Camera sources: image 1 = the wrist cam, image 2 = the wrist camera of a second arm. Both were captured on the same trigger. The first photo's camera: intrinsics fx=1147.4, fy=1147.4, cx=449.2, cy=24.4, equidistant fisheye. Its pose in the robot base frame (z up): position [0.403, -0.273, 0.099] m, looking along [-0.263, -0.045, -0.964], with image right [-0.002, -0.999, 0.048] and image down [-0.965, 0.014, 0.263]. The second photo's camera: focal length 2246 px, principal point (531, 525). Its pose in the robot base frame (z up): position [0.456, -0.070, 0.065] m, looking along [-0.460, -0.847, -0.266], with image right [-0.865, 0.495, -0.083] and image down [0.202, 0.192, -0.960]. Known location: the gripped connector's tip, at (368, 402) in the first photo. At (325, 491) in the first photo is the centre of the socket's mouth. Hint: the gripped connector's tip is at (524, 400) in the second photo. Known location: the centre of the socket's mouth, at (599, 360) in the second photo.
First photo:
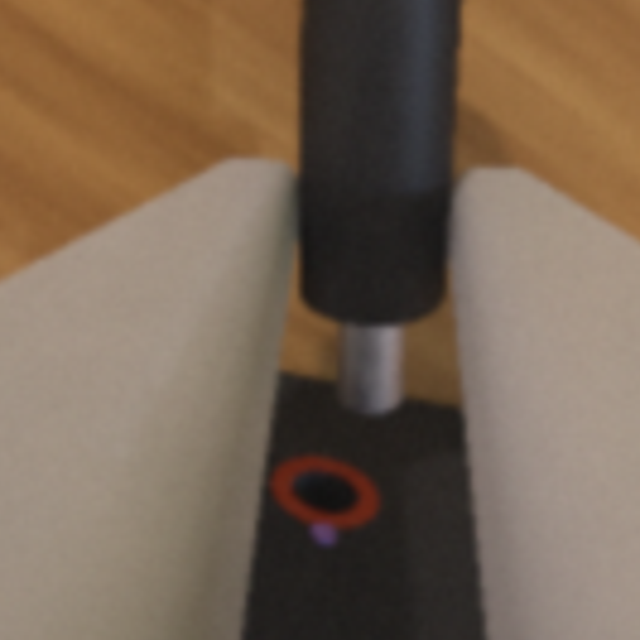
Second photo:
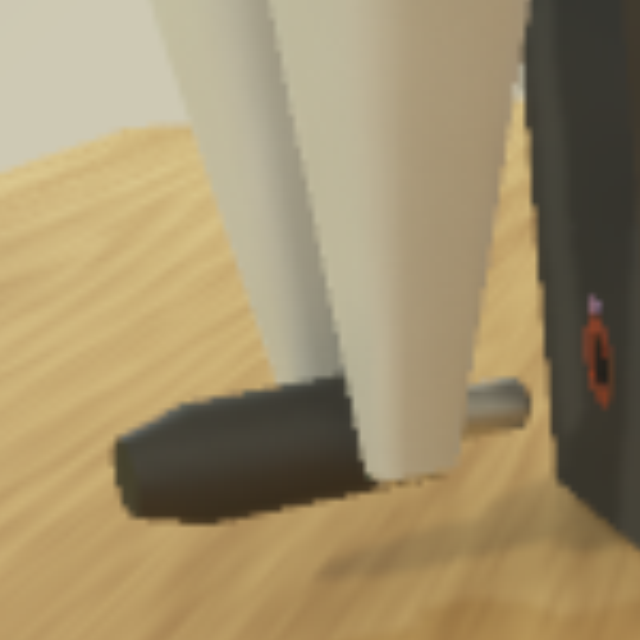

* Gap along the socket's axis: 7.9 mm
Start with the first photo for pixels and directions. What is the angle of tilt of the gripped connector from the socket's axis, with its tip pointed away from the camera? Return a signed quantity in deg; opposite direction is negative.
+1
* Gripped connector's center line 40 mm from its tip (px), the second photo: (153, 472)
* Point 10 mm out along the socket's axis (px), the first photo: (350, 400)
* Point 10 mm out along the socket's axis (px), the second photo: (505, 373)
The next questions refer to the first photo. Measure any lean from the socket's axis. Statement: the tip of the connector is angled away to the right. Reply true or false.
true
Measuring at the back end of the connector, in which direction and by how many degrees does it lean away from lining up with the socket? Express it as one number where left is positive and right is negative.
+12°
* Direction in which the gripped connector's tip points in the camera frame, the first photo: [-0.05, 0.97, 0.26]
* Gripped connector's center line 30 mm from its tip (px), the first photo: (379, 67)
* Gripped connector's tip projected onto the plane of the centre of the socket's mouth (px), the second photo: (596, 390)
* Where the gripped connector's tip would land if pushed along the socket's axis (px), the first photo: (348, 471)
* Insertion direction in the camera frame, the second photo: [0.96, -0.15, 0.22]
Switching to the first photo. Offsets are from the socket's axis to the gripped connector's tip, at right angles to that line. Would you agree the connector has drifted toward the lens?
No
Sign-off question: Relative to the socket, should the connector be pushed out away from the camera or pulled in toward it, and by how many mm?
In toward the camera, 3.8 mm
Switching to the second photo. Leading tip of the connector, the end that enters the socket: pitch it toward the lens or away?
Toward the lens
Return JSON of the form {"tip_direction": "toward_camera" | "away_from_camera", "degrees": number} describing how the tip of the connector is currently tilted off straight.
{"tip_direction": "away_from_camera", "degrees": 12}
